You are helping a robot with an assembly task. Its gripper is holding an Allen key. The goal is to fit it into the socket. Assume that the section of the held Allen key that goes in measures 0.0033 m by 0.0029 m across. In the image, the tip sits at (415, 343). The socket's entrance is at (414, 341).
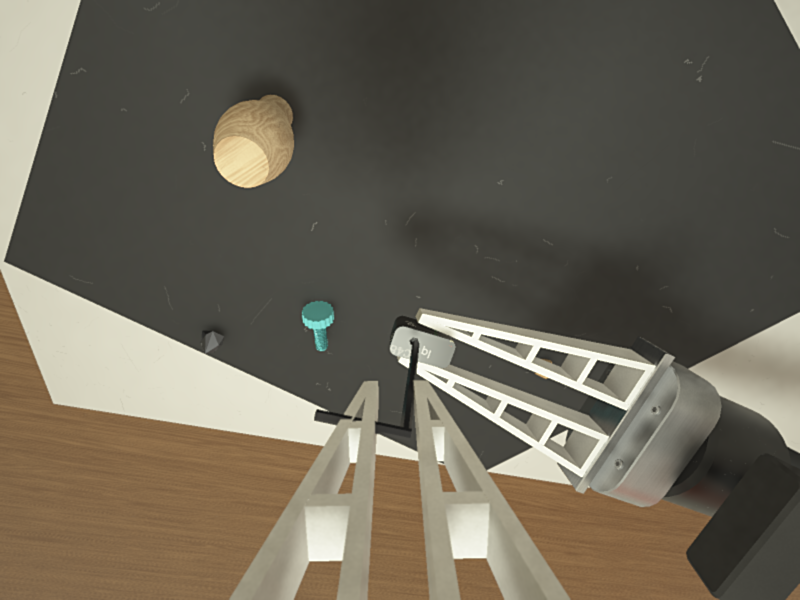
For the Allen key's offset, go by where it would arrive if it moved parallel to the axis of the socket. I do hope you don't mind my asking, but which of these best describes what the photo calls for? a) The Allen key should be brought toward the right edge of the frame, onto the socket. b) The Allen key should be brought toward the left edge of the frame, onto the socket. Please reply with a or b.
b

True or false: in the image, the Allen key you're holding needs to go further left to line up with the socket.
True

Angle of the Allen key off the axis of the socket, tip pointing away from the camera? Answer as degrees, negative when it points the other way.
2.1

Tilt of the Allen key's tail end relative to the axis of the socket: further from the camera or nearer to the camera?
nearer

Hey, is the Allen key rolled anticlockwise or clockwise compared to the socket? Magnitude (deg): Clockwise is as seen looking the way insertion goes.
Unclear from this view: probably between 5.0° clockwise and 30.0° anticlockwise. I'd look again from closer, or from another side.

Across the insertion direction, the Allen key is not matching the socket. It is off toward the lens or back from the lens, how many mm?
Toward the lens, 2 mm.

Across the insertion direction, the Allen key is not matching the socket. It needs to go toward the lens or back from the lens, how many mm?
Back from the lens, 2 mm.
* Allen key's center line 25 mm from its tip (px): (413, 365)
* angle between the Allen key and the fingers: 5.4°
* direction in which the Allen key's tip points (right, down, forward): [0.08, -0.25, 0.97]
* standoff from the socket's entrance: 8 mm
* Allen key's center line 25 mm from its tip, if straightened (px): (419, 367)
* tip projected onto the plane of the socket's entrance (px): (415, 336)
